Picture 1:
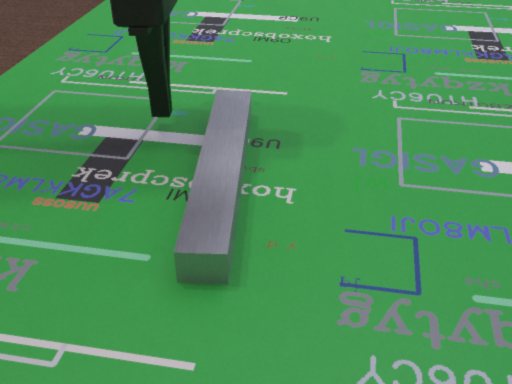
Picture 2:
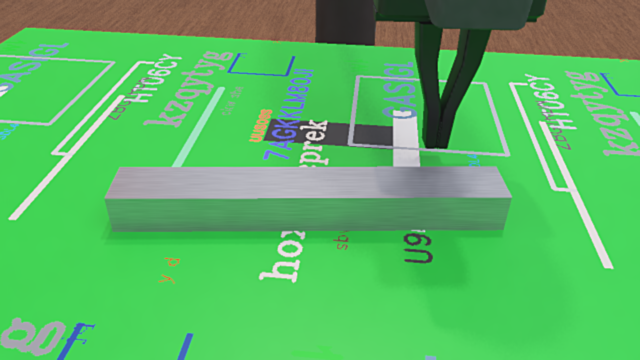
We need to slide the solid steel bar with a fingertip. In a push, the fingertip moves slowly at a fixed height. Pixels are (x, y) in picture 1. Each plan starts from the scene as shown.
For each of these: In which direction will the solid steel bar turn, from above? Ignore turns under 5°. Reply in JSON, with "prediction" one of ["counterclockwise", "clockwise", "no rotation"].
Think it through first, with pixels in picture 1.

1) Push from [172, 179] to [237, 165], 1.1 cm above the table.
Center of mass: [221, 167]
Looking along the push, its line passes 0.1 cm left of the center of mass.
That leaves almost no lever to turn it.
Answer: {"prediction": "no rotation"}

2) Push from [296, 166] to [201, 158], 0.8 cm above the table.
Center of mass: [221, 167]
Looking along the push, its line passes 1.9 cm right of the center of mass.
Pushing on the right turns it counterclockwise.
Answer: {"prediction": "counterclockwise"}

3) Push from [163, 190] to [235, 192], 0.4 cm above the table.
Center of mass: [221, 167]
Looking along the push, its line passes 2.2 cm right of the center of mass.
Pushing on the right turns it counterclockwise.
Answer: {"prediction": "counterclockwise"}

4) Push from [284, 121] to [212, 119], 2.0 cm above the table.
Center of mass: [221, 167]
Looking along the push, its line passes 6.7 cm right of the center of mass.
Pushing on the right turns it counterclockwise.
Answer: {"prediction": "counterclockwise"}

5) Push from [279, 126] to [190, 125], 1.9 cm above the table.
Center of mass: [221, 167]
Looking along the push, its line passes 5.8 cm right of the center of mass.
Pushing on the right turns it counterclockwise.
Answer: {"prediction": "counterclockwise"}
